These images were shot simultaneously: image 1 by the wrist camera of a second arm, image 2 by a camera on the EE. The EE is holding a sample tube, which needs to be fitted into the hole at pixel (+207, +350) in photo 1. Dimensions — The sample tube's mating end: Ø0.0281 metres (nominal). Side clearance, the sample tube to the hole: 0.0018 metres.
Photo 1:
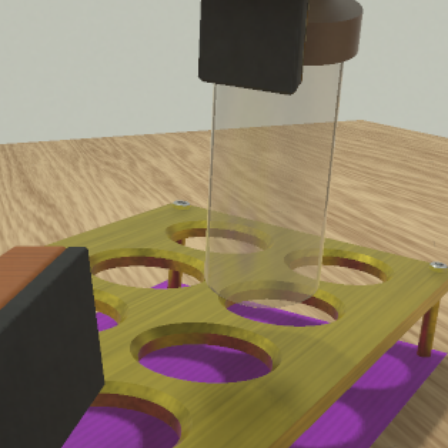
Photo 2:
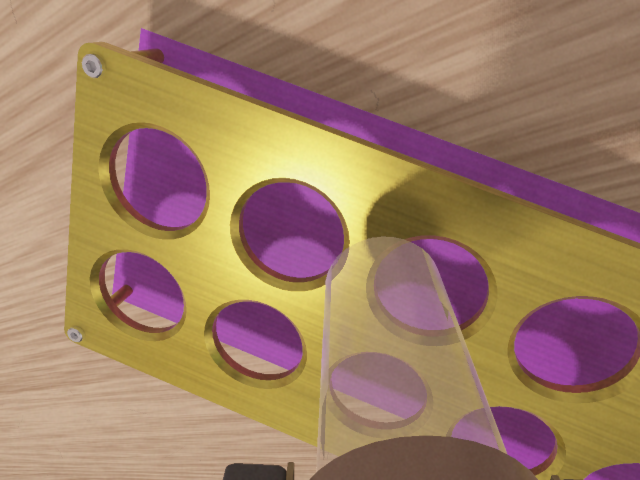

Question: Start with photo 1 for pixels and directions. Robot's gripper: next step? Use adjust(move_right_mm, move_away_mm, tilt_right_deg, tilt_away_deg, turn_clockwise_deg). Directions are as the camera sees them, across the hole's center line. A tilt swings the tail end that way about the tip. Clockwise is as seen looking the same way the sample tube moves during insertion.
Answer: adjust(-11.3, -10.4, 2, 11, 0)
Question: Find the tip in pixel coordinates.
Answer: (262,280)
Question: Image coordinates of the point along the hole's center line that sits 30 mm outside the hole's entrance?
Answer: (219,231)
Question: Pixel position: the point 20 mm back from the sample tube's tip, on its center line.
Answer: (268,208)
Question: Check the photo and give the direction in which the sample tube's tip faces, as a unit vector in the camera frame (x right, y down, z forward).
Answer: [-0.14, 0.87, 0.47]
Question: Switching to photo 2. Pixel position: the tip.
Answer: (382,286)
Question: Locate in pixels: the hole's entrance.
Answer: (429,293)
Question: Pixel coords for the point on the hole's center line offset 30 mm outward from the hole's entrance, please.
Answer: (424,363)
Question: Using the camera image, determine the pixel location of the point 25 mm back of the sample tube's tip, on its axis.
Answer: (392,351)
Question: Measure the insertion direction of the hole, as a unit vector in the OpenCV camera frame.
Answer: [0.23, -0.42, 0.88]
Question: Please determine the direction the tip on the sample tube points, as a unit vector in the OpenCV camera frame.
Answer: [0.04, -0.44, 0.90]
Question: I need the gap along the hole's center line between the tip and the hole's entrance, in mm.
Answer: 15
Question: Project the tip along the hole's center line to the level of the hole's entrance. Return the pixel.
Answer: (388,257)
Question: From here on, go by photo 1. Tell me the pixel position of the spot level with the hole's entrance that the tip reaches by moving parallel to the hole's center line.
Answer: (255,338)
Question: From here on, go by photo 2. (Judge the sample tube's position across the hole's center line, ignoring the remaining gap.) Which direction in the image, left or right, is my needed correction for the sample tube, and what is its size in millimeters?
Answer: Right, 12 mm
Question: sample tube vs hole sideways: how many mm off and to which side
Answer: 12 mm, left
